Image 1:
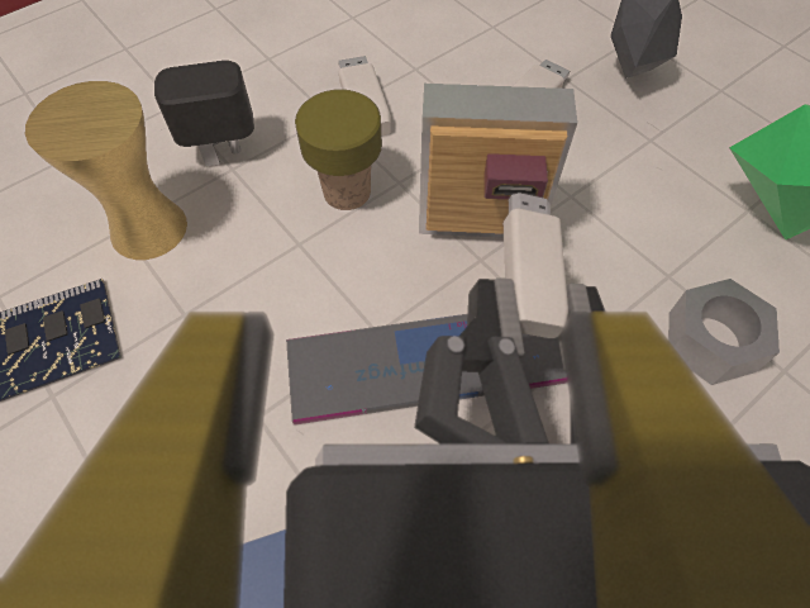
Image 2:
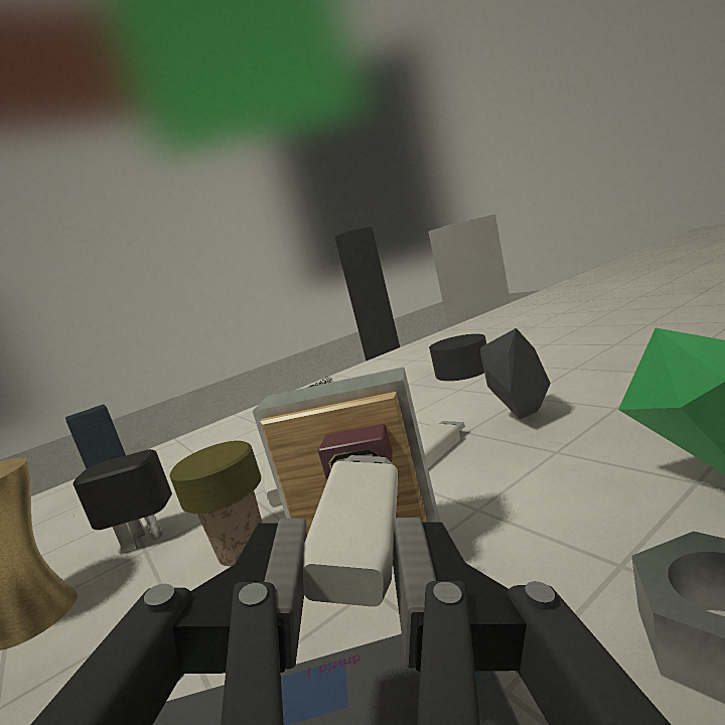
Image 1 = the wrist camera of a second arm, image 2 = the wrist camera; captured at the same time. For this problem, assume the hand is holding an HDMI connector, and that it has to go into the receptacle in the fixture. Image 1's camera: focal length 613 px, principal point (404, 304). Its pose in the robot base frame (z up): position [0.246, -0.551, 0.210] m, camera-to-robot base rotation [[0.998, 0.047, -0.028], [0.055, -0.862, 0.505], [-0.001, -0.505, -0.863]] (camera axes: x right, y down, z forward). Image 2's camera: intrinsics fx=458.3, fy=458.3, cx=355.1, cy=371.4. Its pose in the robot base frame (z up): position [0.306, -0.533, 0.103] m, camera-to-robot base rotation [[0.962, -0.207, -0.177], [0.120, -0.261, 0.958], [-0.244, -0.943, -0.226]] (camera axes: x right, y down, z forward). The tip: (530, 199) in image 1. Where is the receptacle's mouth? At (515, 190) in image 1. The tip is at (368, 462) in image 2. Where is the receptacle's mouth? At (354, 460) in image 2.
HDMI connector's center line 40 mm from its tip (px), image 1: (536, 300)
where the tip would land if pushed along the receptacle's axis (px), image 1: (529, 190)
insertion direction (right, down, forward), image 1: [0.06, -0.86, 0.50]
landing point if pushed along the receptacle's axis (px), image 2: (369, 456)
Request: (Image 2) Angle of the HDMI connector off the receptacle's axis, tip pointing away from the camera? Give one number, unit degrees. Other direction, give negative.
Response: 0
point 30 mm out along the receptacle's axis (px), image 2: (338, 516)
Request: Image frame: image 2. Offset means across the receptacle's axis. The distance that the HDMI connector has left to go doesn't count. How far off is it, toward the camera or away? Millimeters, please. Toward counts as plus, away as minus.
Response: +2.4 mm
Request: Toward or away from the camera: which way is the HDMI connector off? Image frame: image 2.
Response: Toward the camera
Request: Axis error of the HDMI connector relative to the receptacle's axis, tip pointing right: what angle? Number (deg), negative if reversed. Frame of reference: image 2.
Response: 0
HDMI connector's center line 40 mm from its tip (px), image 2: (349, 551)
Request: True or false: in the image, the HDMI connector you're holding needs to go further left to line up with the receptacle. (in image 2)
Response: True
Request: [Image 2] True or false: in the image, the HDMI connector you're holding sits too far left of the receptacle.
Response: False
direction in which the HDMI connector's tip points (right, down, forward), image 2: [0.12, -0.26, 0.96]
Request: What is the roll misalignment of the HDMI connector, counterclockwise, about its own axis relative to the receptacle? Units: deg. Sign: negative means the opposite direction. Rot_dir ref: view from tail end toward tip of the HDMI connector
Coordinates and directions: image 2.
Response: -15
